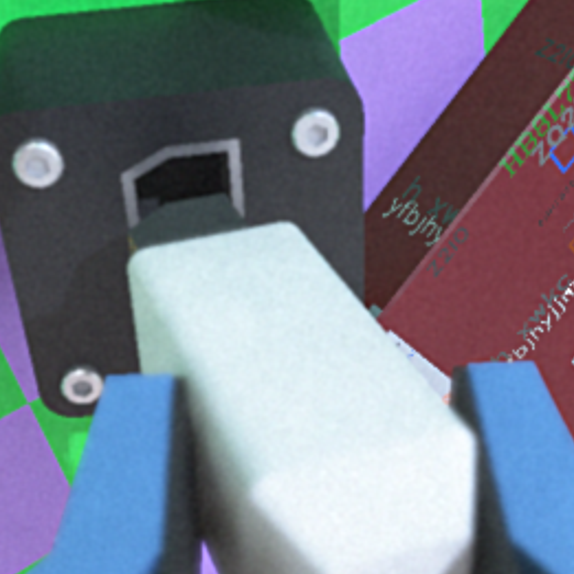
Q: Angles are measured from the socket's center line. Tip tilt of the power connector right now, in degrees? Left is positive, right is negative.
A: +11°
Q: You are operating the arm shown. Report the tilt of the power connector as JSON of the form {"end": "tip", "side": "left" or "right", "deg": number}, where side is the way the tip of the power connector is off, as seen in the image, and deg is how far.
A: {"end": "tip", "side": "left", "deg": 11}
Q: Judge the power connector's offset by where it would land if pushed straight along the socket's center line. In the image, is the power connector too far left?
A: Yes
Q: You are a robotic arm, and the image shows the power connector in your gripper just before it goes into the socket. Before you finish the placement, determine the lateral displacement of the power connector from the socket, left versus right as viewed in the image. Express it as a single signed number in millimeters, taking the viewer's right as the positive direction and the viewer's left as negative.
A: -1.4 mm
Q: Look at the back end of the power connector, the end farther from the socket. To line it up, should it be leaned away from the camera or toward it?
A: Away
